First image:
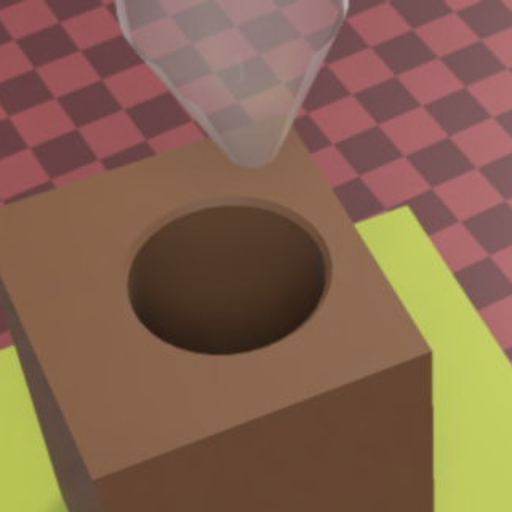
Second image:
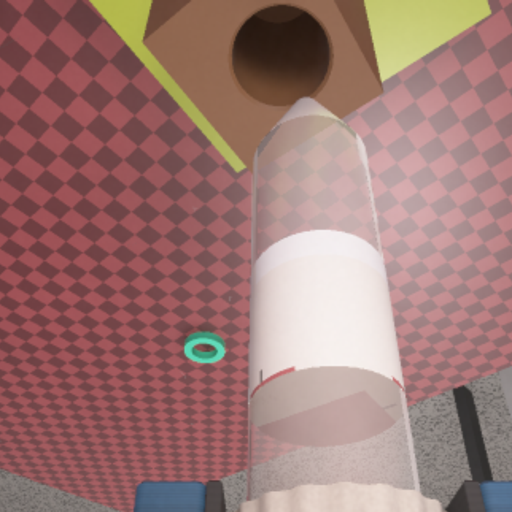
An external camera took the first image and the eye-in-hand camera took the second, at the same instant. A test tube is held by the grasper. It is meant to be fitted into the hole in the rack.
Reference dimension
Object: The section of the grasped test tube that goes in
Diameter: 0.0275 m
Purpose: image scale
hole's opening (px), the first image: x=226, y=273
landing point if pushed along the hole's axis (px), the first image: x=268, y=277
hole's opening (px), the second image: x=280, y=60
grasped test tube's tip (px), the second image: x=305, y=109
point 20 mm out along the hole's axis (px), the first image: x=211, y=173
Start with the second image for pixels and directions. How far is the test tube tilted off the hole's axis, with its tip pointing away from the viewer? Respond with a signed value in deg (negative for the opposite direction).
-1
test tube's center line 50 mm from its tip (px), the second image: x=314, y=242
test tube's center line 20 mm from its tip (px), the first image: x=237, y=31
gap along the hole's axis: 25 mm
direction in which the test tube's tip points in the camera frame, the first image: [0.01, 0.58, 0.81]
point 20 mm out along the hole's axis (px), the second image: x=282, y=99
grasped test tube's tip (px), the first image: x=252, y=148
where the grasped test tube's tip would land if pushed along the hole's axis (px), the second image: x=302, y=60
